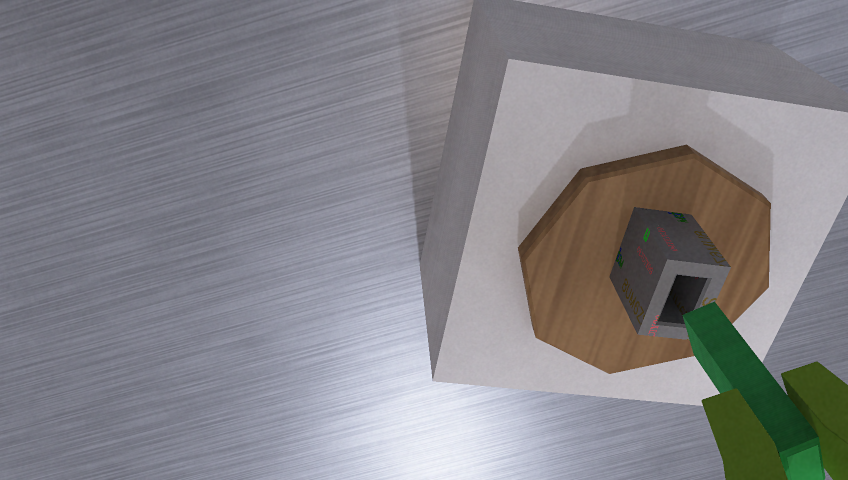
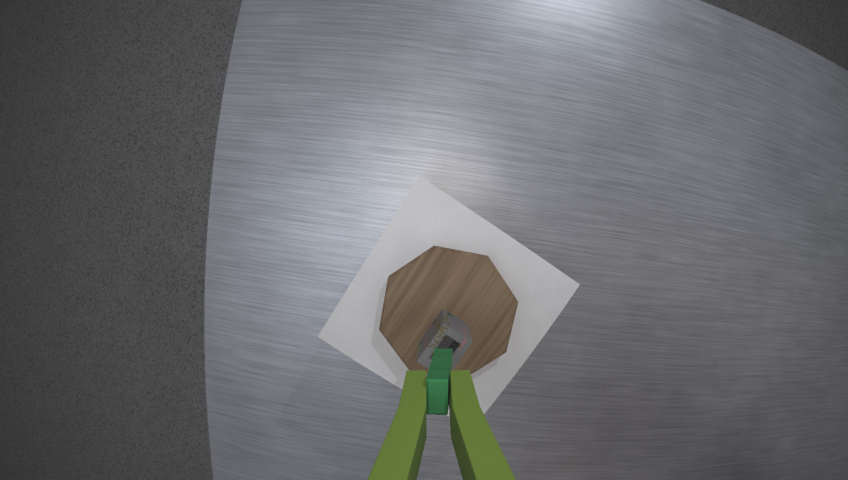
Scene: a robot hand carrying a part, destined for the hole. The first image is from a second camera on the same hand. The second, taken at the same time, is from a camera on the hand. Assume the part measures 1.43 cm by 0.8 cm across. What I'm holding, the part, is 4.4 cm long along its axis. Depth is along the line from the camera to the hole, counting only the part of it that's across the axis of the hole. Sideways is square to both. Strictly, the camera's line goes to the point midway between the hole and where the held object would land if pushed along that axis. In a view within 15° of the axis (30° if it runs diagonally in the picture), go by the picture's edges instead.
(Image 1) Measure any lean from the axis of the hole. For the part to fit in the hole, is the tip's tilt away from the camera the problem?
No
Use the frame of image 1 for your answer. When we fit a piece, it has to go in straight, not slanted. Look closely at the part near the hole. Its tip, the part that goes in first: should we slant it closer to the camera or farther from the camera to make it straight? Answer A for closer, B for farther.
B
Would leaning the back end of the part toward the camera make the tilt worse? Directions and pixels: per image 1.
No
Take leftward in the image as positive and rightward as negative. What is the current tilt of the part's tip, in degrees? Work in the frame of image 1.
3°
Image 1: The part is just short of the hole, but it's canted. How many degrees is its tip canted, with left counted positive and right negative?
+3°
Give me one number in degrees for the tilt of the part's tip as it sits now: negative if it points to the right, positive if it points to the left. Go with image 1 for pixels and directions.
+3°
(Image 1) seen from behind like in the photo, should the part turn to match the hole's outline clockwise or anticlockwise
clockwise
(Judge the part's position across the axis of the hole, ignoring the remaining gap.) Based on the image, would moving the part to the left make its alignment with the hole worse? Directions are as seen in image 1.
No
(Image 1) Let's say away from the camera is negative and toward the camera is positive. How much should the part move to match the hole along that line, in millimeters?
-0.7 mm
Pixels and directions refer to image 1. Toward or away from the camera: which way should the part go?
Away from the camera
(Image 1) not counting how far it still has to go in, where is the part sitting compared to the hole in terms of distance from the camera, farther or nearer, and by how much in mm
nearer, 0.7 mm
